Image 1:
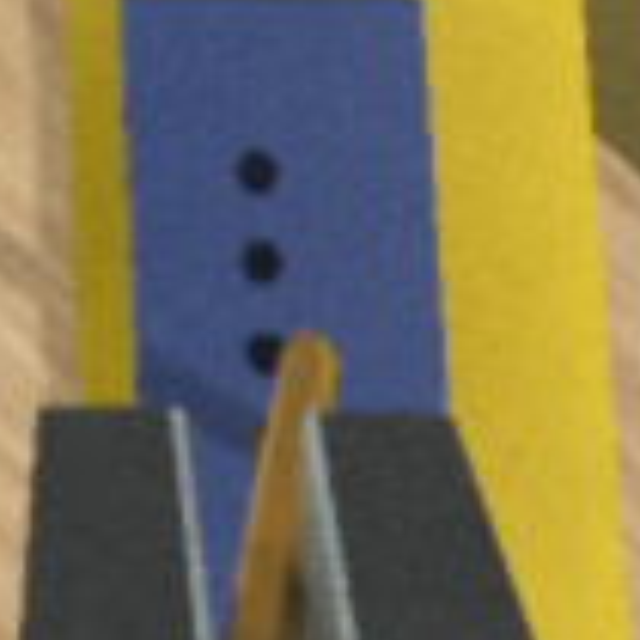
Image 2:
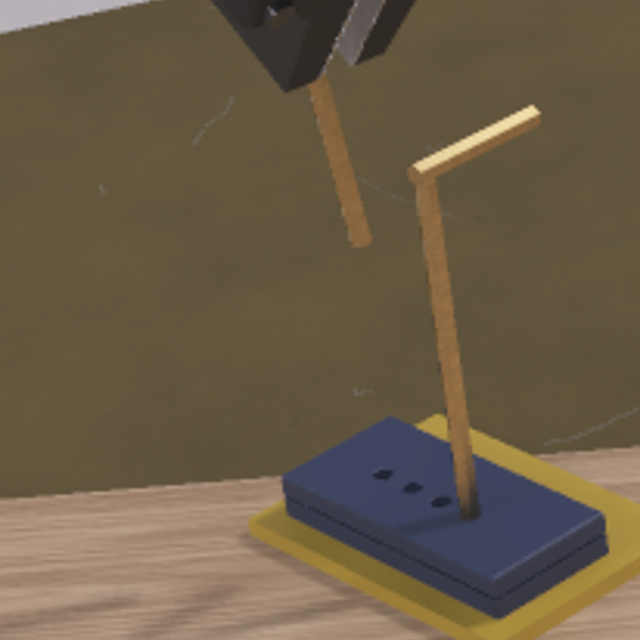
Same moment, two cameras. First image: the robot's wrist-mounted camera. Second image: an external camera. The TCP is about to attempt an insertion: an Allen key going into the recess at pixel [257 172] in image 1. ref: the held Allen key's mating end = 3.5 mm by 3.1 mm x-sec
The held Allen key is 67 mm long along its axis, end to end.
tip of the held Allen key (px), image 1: [309, 357]
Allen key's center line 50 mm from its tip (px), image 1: [264, 630]
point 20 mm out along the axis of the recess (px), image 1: [276, 225]
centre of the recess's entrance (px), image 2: [383, 474]
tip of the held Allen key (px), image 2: [362, 243]
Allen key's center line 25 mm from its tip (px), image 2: [323, 105]
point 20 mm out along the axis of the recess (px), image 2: [367, 368]
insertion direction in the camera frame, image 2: [0.07, 0.83, 0.56]
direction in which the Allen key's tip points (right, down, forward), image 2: [0.16, 0.76, 0.63]
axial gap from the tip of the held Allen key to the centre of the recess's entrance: 43 mm
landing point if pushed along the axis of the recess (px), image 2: [397, 480]
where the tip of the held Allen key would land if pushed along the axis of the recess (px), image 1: [261, 215]

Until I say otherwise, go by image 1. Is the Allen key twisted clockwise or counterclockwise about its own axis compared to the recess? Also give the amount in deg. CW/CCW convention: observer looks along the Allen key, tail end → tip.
Can't tell exactly from this view: probably between 14° clockwise and 19° counterclockwise. I'd look again from closer, or from another side.

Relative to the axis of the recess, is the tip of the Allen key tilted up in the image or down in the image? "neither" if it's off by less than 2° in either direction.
neither

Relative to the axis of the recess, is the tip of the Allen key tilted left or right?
right

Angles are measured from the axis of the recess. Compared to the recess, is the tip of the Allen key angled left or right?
Right.

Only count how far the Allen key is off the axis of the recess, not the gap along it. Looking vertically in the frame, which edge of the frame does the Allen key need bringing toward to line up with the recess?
The top edge

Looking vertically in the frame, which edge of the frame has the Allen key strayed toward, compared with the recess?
The bottom edge
